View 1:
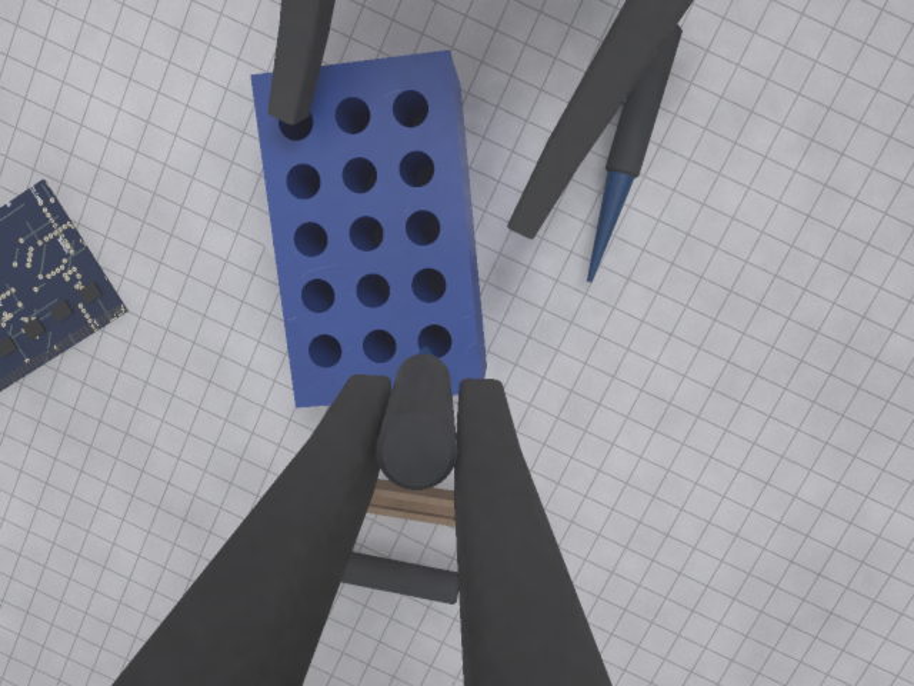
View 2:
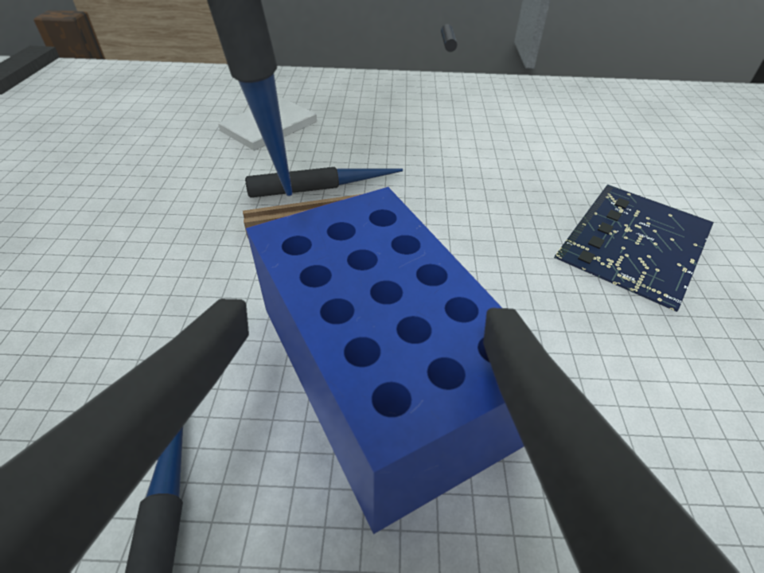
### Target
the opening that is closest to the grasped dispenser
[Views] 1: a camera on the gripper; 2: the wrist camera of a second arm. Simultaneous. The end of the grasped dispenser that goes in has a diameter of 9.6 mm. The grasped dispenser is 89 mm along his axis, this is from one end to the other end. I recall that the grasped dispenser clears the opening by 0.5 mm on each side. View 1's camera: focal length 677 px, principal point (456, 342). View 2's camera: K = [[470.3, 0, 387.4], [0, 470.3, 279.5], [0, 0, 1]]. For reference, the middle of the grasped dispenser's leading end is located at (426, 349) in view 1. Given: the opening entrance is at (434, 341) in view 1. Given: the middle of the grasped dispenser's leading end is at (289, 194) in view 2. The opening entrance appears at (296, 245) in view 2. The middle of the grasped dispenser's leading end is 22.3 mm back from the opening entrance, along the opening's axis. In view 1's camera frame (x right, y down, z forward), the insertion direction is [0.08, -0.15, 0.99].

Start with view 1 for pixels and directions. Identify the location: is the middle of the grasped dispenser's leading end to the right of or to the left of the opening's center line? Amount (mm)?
0.0 mm

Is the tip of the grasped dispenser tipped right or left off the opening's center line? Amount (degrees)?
Left, 6°

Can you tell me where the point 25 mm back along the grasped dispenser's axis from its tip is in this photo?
(424, 367)

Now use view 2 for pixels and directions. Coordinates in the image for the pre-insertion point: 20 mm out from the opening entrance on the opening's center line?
(289, 198)

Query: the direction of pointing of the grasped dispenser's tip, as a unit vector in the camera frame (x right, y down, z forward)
[0.08, 0.68, 0.73]

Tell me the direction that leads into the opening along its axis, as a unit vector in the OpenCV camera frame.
[-0.02, 0.70, 0.71]

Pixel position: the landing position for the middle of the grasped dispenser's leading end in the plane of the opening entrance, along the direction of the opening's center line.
(297, 247)

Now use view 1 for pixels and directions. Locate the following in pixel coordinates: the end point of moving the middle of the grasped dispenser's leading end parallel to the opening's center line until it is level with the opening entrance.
(434, 338)
